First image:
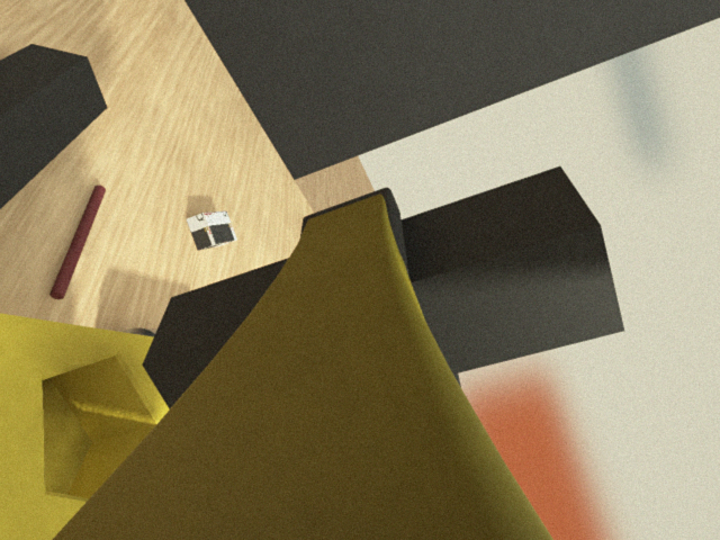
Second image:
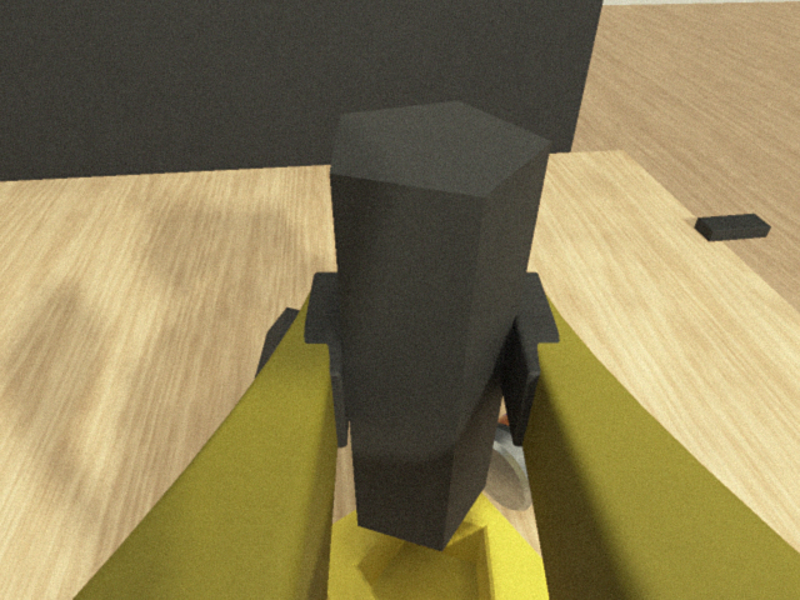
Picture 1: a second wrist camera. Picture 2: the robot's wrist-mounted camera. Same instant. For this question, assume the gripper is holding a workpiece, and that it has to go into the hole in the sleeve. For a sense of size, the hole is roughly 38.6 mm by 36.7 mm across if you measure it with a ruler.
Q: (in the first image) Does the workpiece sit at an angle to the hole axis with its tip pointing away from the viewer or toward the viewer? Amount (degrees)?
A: 0°
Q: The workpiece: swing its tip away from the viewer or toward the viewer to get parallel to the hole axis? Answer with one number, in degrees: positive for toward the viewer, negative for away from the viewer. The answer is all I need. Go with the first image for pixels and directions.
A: 0
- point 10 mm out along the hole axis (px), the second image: x=431, y=547
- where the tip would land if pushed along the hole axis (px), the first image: x=105, y=393
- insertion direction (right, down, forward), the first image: [-0.93, 0.30, 0.23]
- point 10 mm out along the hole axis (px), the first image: x=137, y=418
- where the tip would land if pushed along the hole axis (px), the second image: x=413, y=539
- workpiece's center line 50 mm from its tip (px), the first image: x=384, y=310
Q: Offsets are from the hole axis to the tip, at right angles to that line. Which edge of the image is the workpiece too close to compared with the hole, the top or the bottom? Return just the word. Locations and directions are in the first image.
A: top
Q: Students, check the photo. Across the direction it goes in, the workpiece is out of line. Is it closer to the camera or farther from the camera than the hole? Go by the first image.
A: Farther
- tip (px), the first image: x=194, y=367
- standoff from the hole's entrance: 27.1 mm
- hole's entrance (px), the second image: x=429, y=565
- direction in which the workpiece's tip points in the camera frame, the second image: [-0.01, 0.77, 0.64]
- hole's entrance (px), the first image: x=105, y=427
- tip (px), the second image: x=415, y=486
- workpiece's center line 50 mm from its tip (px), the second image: x=422, y=348
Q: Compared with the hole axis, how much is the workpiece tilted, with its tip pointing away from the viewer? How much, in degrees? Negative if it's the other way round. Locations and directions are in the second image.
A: 0
